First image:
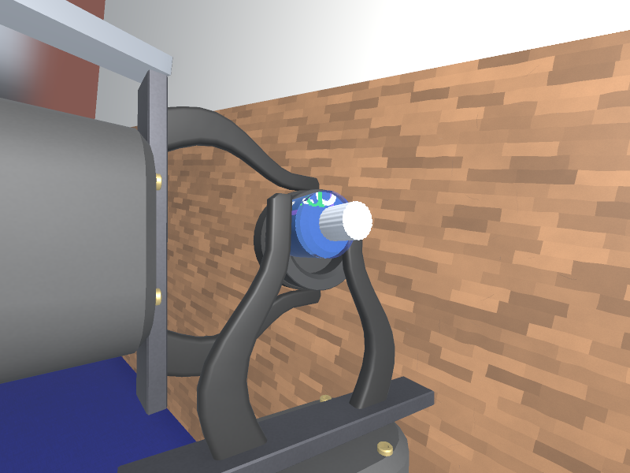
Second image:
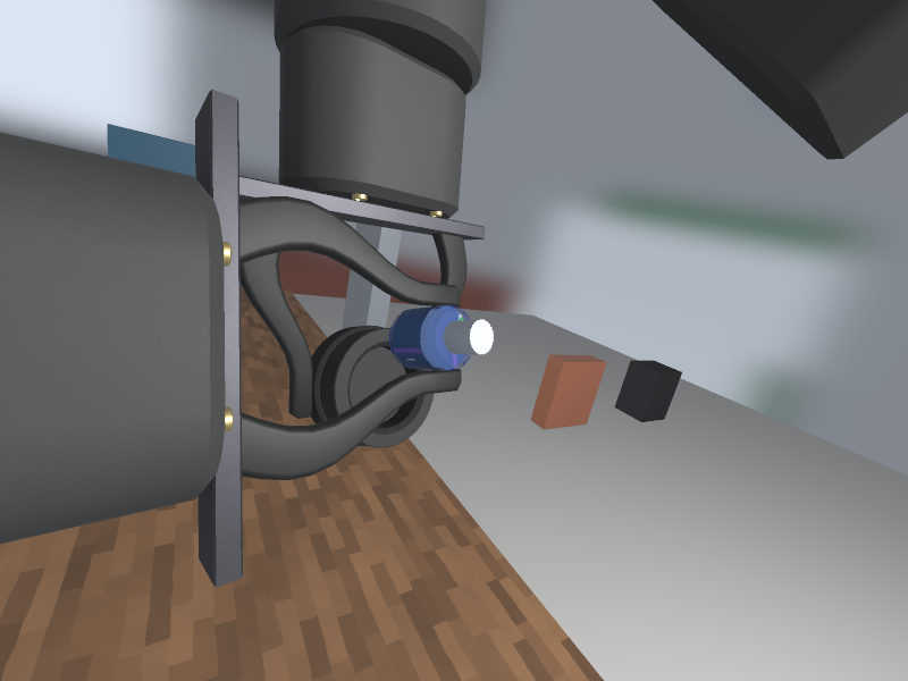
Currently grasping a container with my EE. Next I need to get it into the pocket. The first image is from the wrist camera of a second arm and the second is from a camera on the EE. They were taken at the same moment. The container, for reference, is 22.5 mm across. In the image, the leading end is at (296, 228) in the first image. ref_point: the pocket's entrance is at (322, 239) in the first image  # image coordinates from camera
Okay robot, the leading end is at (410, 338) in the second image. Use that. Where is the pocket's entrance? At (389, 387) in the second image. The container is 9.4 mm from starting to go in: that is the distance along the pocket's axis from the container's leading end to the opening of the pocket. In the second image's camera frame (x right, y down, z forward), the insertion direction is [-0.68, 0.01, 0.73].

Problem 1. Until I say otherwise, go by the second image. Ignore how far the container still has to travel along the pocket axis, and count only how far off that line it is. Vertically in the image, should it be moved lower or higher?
Lower

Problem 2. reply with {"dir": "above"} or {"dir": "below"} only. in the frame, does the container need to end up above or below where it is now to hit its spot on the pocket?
{"dir": "below"}

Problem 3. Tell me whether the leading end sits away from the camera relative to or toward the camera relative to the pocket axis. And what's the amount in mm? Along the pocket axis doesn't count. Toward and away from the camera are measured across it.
1.8 mm away
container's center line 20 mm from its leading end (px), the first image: (324, 224)
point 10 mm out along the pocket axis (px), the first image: (335, 239)
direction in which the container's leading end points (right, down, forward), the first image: [-0.54, 0.04, 0.84]
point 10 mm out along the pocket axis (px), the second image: (404, 389)
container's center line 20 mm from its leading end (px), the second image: (445, 337)
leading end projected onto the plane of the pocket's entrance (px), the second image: (396, 339)
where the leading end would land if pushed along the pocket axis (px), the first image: (285, 229)

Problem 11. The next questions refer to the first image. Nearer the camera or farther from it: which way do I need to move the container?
Farther from it.

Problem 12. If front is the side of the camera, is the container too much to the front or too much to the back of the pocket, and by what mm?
Too much to the front, 18.6 mm.
